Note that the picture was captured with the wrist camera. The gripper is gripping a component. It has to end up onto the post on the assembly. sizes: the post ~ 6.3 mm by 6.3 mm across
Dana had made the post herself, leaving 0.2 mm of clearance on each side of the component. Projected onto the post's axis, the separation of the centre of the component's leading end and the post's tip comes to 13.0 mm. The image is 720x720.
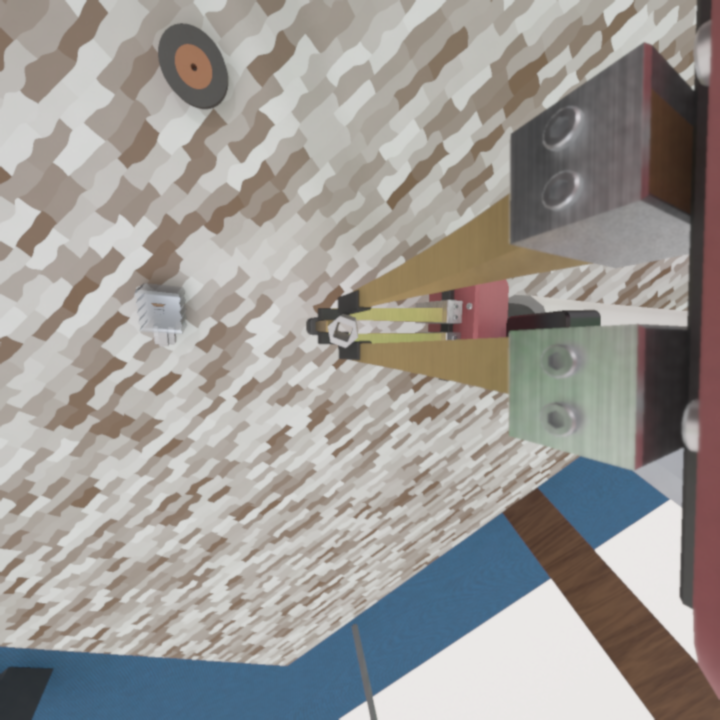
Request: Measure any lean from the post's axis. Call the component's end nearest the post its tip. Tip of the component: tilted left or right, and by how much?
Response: Right by 16°

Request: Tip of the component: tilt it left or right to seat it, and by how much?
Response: Left by 16°

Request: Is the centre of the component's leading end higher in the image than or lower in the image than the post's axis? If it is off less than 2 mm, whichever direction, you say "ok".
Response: ok

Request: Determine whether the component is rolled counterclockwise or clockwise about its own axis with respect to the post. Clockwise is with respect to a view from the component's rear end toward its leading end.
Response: Clockwise

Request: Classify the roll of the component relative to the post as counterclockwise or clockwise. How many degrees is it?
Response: Clockwise, 19°

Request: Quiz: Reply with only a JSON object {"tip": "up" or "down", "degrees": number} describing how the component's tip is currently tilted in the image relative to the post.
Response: {"tip": "up", "degrees": 5}

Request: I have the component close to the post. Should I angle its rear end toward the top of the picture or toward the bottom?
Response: Top
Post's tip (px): [332, 326]
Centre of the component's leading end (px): [346, 326]
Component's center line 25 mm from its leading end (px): [343, 331]
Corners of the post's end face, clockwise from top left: [327, 320], [337, 321], [337, 331], [327, 331]
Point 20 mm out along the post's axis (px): [341, 326]
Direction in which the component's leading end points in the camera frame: [0.00, -0.19, 0.98]
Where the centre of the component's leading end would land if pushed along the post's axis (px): [340, 326]
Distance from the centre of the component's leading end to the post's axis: 4 mm
